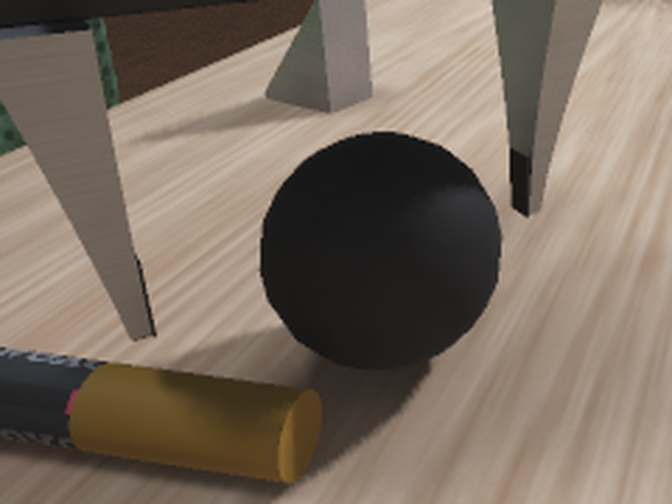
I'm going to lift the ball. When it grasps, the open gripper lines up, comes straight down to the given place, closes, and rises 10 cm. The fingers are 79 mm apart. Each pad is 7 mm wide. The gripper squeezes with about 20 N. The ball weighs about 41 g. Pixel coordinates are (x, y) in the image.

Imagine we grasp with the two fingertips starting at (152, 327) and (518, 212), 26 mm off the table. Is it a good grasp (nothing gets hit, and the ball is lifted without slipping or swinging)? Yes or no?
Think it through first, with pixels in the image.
Way in: clear.
The fingers overlap it by 25 mm from their tips.
Width at the pads: 49 mm
Once gripped, the pads press on it about 5° from head-on.
Weight: about 41 g
Center of mass: (384, 249), 3 mm horizontally from the middle of where it's gripped
The pads can hold that.
Answer: Yes
